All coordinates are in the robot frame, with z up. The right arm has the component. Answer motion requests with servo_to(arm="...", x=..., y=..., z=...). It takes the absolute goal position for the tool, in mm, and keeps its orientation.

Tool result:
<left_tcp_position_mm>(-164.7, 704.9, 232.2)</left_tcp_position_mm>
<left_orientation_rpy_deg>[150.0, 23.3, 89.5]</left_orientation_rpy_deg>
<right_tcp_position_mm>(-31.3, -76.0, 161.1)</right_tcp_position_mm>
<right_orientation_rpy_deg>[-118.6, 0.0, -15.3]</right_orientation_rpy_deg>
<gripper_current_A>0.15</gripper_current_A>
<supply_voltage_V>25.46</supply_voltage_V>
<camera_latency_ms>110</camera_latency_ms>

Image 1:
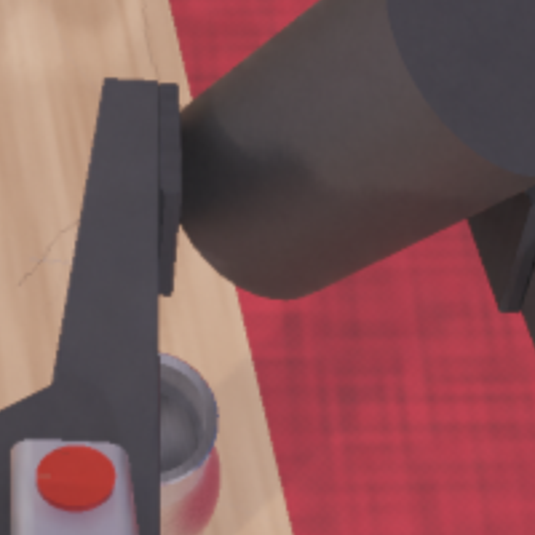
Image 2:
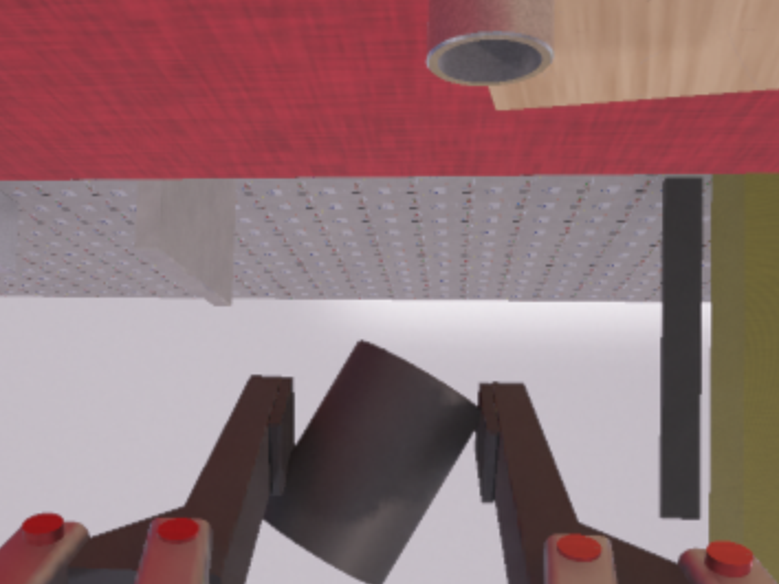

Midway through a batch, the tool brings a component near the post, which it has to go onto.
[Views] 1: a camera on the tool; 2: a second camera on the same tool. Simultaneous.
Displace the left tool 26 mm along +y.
servo_to(arm="left", x=-164.7, y=730.9, z=232.2)
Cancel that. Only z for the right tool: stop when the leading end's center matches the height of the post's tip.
servo_to(arm="right", x=-31.3, y=-76.0, z=115.9)
